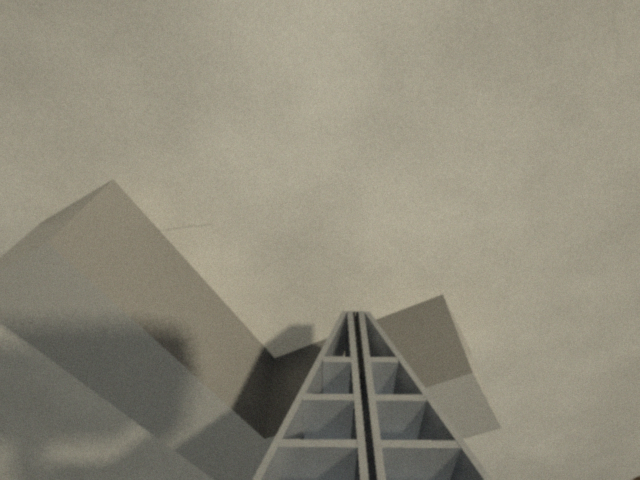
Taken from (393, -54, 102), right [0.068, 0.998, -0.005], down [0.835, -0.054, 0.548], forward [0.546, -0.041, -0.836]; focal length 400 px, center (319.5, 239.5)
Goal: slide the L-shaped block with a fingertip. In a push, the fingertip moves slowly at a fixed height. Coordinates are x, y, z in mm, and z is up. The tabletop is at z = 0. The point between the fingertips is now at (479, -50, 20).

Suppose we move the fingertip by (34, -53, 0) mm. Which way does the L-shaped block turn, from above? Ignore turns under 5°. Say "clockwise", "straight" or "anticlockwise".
straight

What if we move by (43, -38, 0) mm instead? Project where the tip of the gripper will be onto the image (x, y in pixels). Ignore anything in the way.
(247, 423)

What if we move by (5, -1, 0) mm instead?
(351, 344)
